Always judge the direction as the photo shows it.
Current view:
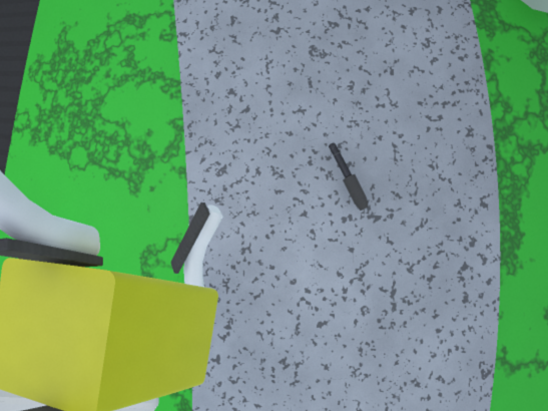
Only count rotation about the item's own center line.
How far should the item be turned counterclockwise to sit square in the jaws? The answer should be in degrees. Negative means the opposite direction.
10
